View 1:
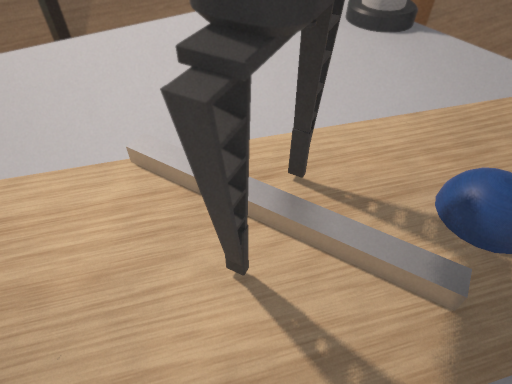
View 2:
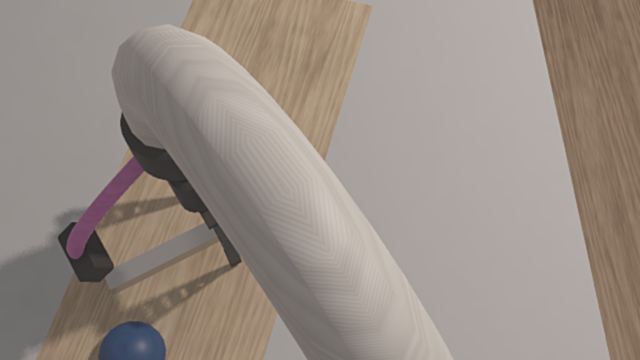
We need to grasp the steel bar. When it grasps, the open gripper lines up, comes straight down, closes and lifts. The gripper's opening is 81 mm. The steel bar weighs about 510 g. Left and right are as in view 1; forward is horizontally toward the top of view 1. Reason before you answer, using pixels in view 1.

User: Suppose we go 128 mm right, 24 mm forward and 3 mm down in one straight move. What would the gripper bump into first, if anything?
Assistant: Path of the gripper's tip: (270, 214) to (453, 192)
Height above the table: 5 mm to 3 mm
After 55 mm, a finger hits the steel bar at (344, 242).
Answer: The steel bar
